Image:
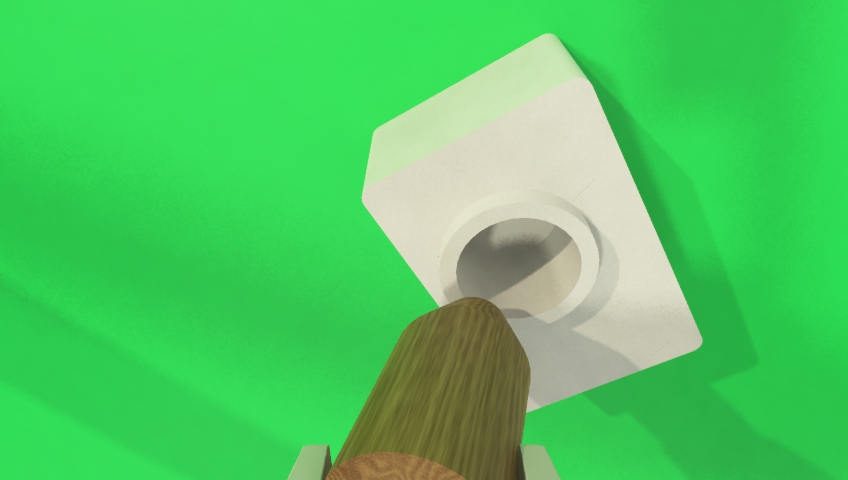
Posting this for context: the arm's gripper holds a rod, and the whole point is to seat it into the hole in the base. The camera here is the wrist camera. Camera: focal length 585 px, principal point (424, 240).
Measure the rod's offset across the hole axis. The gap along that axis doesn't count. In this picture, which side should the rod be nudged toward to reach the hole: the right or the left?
It should be nudged toward the right.
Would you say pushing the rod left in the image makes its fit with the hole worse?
Yes
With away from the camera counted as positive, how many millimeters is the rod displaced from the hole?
8.9 mm
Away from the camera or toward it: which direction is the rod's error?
Away from the camera.
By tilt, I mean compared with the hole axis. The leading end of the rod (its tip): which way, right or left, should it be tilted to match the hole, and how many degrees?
Left, 12°
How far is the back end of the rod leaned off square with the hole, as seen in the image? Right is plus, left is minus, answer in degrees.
-12°
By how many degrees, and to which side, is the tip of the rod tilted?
12° to the right
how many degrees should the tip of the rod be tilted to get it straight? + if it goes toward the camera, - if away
+12°
